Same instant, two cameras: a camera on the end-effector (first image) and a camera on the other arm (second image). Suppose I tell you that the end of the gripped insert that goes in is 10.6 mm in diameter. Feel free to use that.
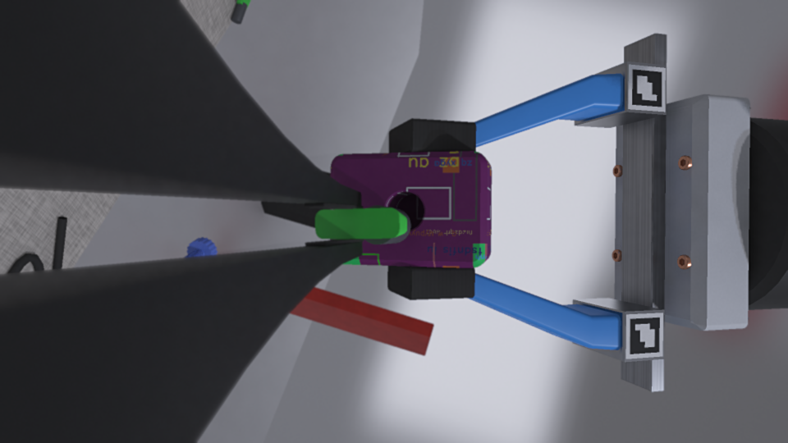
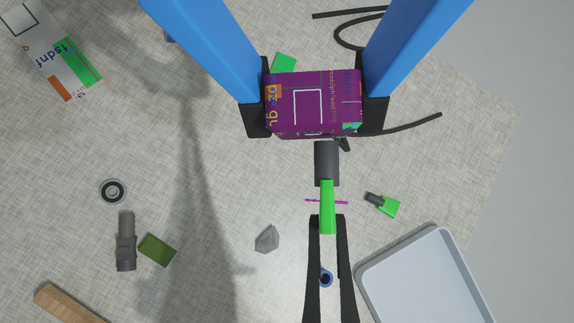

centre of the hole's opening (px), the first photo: (404, 211)
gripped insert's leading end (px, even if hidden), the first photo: (393, 225)
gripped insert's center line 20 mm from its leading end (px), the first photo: (376, 224)
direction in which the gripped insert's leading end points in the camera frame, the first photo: [0.24, 0.02, 0.97]
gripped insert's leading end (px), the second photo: (326, 141)
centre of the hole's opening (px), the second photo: (315, 134)
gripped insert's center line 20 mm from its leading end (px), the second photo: (326, 188)
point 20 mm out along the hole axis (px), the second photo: (317, 182)
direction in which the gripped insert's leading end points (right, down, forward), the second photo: [-0.01, -1.00, 0.01]
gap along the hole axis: 3 mm
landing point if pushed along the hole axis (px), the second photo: (326, 135)
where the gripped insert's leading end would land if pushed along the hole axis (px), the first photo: (395, 225)
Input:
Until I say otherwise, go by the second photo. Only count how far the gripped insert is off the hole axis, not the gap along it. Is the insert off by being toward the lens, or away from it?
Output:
Away from the lens, 3 mm.
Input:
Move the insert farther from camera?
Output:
No
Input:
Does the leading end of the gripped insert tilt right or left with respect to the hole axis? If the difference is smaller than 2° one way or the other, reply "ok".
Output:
ok
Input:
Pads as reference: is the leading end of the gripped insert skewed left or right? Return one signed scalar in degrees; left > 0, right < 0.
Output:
-1.2
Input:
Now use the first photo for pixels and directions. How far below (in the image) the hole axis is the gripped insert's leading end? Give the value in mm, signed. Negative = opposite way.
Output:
4
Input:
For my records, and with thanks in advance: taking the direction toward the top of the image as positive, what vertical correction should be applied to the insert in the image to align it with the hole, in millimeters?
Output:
+4 mm
